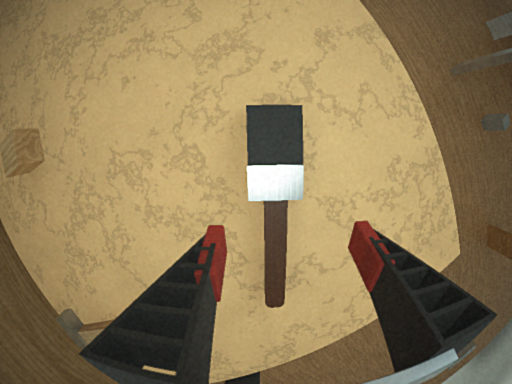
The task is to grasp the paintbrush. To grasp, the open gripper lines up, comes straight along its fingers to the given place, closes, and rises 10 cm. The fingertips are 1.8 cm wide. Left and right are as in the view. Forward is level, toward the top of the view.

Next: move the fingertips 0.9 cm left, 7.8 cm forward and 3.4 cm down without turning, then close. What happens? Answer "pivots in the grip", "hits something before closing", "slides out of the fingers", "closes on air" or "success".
closes on air
